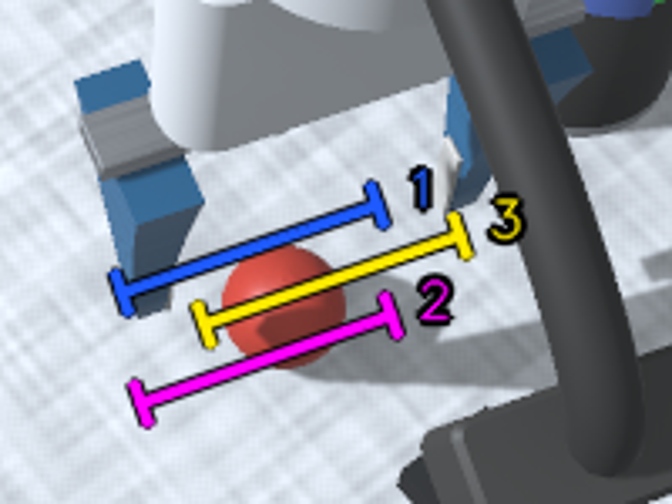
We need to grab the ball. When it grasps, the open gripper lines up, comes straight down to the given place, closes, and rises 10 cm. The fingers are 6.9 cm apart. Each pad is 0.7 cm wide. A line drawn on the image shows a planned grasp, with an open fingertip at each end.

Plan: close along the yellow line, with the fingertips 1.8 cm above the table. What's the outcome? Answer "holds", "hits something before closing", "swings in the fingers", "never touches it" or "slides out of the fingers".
holds
